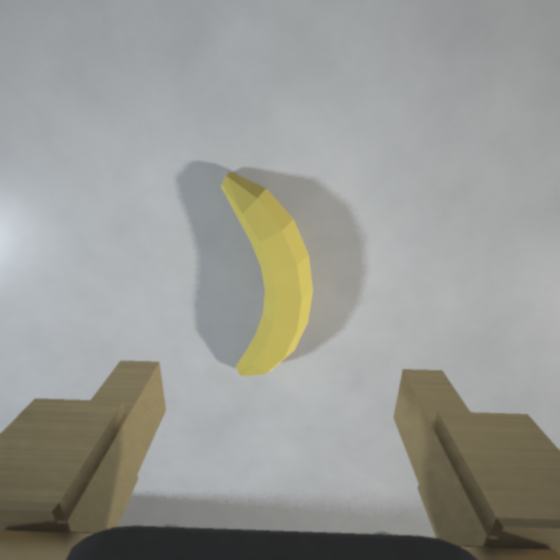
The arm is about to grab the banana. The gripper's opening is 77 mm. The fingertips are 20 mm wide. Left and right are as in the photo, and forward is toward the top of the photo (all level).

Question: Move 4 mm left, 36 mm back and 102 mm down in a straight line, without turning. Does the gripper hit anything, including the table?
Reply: No
